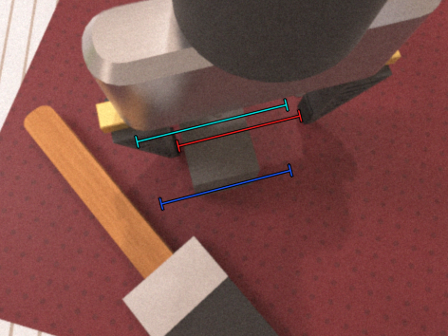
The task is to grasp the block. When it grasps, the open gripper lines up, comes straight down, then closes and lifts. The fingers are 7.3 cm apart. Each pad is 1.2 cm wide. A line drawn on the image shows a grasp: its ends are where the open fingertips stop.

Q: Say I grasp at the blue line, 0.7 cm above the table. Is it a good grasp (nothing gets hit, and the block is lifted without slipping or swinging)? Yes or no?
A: Yes
